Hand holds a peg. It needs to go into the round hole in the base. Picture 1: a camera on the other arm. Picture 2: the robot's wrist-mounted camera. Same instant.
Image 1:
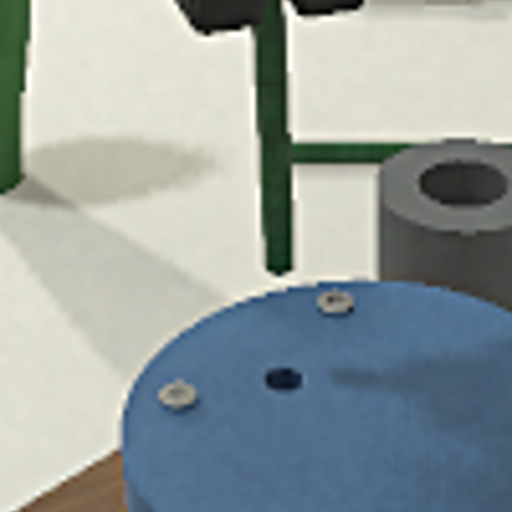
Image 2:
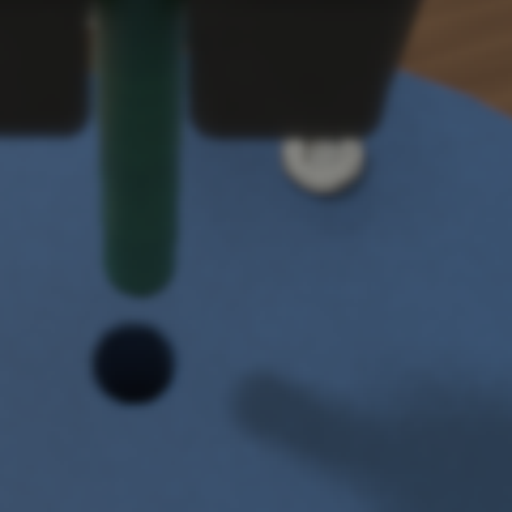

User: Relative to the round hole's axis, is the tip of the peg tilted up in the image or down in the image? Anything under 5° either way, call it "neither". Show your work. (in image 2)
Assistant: Tip at (139,263)
30 mm back along its center line: (140,84)
If it were straight, that would be at (140,84)
The difference has a component of 0.3 px up in the image
At about 19.31 px/mm, that's 0.3 / 19.31 = 0.0 mm
Its back end leans asin(0.0 / 30) = 0° that way
Final answer: neither
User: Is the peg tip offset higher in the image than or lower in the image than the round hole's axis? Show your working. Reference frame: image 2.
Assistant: Tip at (139,263), round hole at (134,364)
Gap along the axis ≈ 18.2 mm
Pushed straight in, it lands at (139,345)
Its miss has a component of 18.6 px up in the image
Scale that way ≈ 15.09 px/mm
Offset = 18.6 / 15.09 = 1.2 mm
Final answer: Higher
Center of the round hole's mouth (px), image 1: (284,378)
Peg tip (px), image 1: (279,267)
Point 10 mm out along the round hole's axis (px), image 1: (282,321)
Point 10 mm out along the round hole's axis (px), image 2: (134,322)
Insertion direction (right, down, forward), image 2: [0.02, 0.38, 0.93]
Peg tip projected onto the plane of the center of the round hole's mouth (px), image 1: (283,373)
